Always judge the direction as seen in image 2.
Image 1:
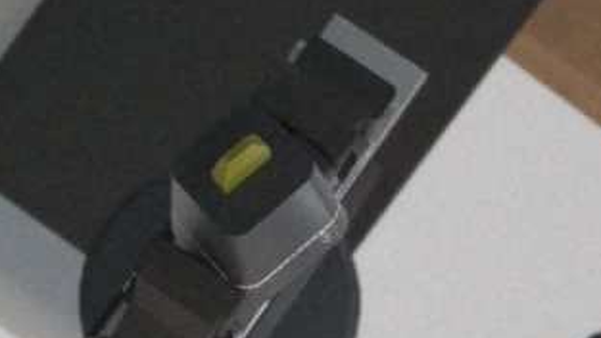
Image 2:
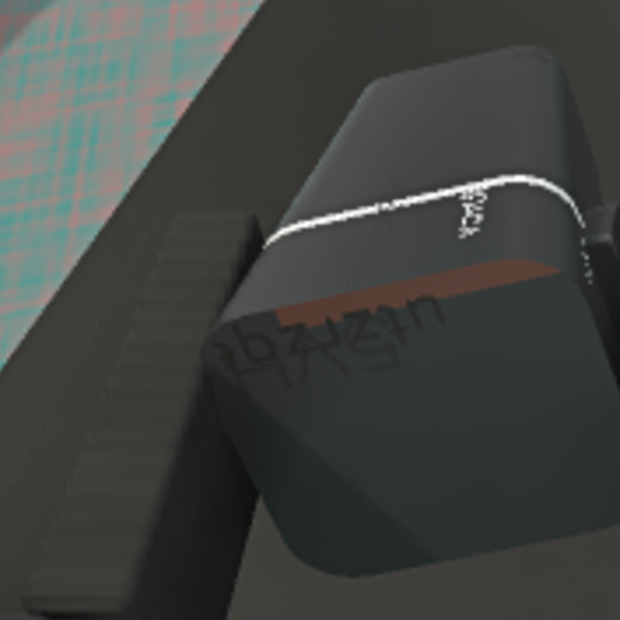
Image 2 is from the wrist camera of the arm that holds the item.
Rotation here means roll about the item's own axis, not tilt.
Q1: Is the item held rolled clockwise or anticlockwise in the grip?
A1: anticlockwise
